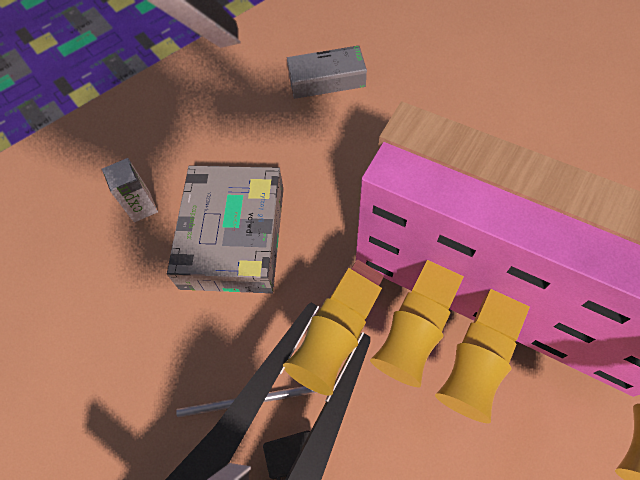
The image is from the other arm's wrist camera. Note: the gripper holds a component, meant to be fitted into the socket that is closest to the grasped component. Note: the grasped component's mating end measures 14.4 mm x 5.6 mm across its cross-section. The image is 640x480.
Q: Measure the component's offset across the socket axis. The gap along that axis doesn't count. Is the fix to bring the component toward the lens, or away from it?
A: Toward the lens, 1.9 mm.
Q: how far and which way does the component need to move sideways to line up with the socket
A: 0.7 mm right
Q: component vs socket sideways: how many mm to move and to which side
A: 0.7 mm, right
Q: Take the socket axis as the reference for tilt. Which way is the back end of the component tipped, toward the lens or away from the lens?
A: Toward the lens
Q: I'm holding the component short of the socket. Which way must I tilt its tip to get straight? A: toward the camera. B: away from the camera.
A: A
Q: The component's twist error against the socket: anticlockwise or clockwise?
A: The twist error is clockwise.
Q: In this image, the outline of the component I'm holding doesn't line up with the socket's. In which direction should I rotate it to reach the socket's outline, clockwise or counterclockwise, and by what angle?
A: Counterclockwise, 12.7°.
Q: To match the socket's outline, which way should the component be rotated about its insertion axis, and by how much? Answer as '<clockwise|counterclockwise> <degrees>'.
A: counterclockwise 12.7
